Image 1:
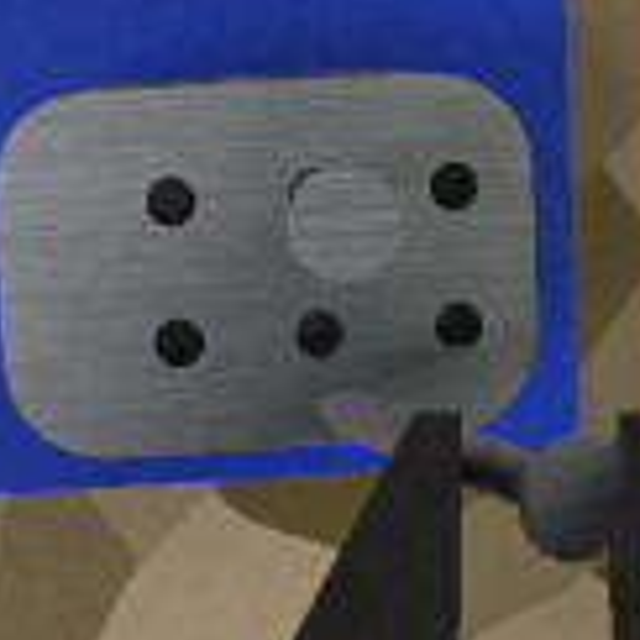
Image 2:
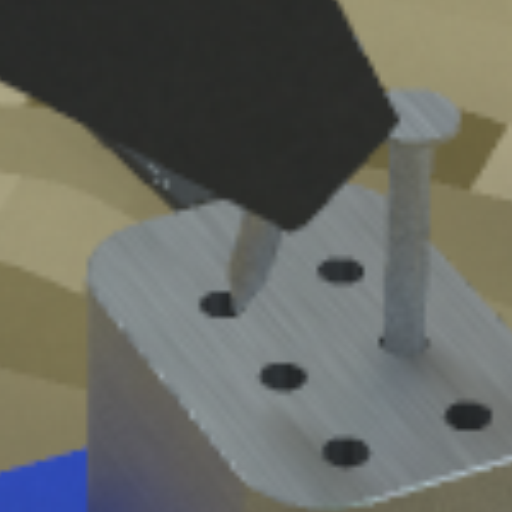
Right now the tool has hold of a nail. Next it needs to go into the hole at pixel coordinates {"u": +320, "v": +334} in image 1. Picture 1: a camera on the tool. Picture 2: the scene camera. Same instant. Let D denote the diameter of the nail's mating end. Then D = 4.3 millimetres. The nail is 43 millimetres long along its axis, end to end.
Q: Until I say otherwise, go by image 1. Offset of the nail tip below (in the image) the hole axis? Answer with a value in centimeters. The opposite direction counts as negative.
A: 0.48

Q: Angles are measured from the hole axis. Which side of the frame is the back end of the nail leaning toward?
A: Right

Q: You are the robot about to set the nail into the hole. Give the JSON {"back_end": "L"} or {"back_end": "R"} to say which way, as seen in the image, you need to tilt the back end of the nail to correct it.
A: {"back_end": "L"}
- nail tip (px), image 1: x=319, y=402
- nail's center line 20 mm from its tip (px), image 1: x=425, y=442
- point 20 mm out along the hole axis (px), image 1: x=341, y=373
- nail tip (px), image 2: x=236, y=309
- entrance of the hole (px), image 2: x=282, y=376
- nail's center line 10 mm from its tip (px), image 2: x=254, y=252
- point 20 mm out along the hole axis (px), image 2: x=286, y=214
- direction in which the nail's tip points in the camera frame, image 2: [-0.16, 0.61, 0.78]
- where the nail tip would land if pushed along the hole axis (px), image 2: x=235, y=382
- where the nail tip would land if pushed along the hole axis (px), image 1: x=310, y=382

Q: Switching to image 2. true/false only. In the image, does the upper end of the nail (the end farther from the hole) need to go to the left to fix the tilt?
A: true

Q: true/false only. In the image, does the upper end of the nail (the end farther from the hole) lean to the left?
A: false
